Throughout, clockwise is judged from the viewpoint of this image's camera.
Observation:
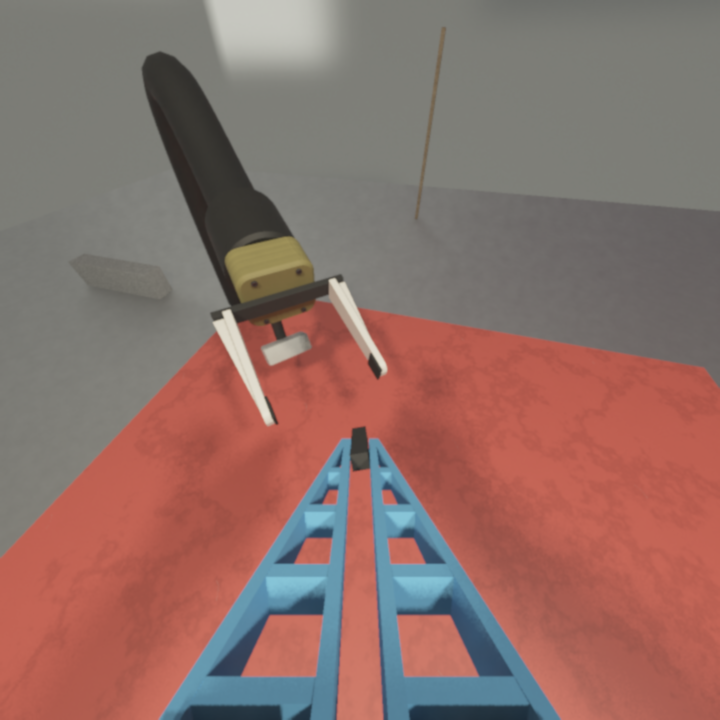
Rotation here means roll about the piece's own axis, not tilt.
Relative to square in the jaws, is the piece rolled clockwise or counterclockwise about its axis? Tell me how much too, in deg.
counterclockwise, 10 degrees
